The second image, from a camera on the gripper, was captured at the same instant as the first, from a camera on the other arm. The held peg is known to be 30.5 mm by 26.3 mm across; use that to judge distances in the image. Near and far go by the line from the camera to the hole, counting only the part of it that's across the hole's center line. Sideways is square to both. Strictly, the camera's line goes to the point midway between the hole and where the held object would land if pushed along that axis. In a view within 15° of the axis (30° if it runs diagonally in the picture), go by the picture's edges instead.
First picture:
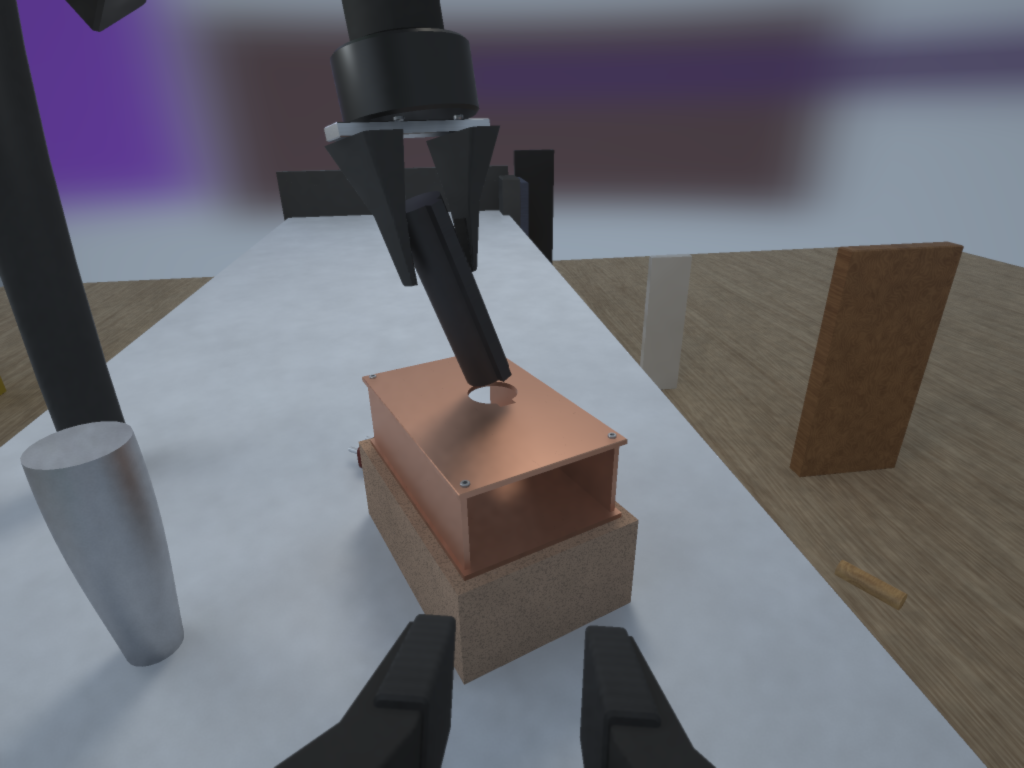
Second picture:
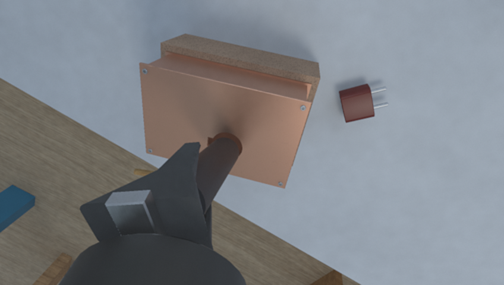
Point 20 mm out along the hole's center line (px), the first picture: [491, 360]
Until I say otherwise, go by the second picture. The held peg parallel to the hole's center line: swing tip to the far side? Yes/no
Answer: No
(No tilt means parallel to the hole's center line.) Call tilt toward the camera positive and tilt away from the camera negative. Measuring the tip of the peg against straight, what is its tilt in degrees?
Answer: -19.3°
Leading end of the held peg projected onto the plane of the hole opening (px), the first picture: [488, 392]
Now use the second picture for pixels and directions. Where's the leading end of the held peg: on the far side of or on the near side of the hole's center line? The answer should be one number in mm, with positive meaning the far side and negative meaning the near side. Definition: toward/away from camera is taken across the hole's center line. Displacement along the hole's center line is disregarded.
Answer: -2.5
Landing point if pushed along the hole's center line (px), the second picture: [228, 144]
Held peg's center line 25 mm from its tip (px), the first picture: [472, 336]
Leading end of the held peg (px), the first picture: [487, 372]
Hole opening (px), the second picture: [226, 146]
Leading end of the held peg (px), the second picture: [224, 152]
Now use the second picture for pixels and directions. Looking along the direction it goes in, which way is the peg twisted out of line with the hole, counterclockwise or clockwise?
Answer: It's twisted 14.7° counterclockwise out of line.
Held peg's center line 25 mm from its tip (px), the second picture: [217, 159]
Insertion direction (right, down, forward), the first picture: [0.01, 0.91, 0.42]
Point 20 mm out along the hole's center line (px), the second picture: [220, 158]
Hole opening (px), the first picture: [492, 392]
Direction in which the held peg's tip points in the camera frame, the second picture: [0.10, -0.20, 0.97]
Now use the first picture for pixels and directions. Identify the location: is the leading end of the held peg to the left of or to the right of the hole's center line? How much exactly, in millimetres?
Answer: 2.5 mm left
